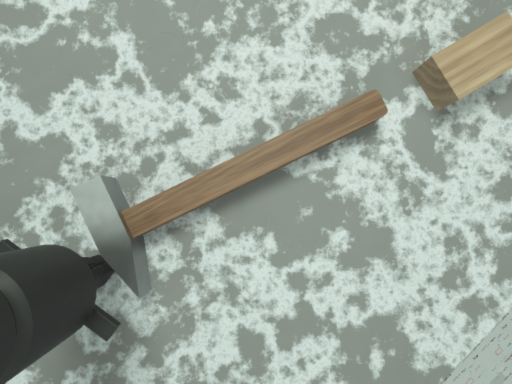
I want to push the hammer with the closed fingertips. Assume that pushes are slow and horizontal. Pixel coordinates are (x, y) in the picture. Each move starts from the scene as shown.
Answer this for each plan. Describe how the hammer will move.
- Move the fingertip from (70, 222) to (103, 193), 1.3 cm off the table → It slides, and turns clockwise by about 25° (seen from above).
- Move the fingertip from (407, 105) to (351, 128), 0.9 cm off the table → It slides along with almost no turn.
